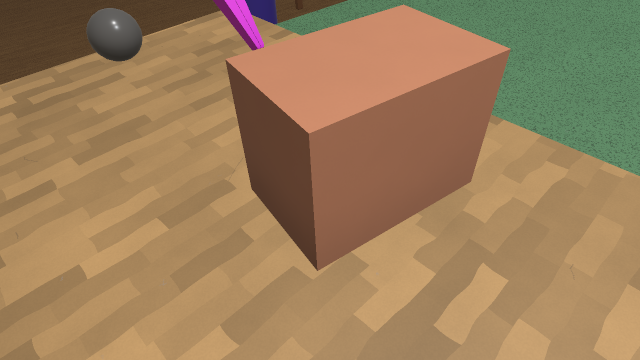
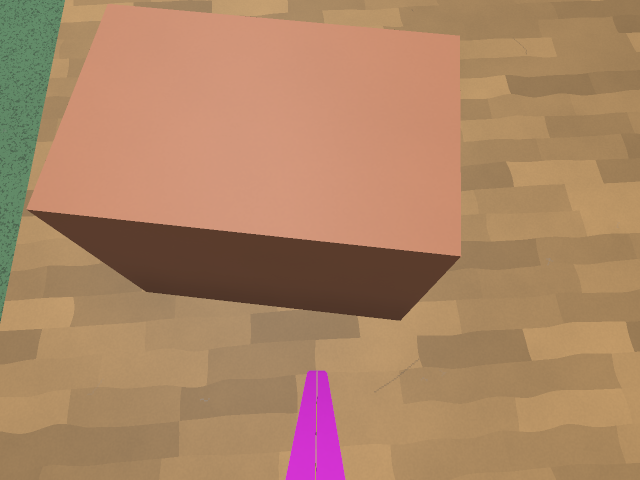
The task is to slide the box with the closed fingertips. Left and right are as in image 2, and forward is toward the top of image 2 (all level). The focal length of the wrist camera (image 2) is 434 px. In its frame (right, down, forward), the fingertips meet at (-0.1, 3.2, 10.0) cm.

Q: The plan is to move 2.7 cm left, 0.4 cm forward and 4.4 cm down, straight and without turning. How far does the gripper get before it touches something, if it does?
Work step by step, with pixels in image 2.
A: Path of the gripper's tip: (317, 377) to (233, 374)
Height above the table: 6.0 cm to 1.6 cm
Nothing is in the way.
Answer: All the way
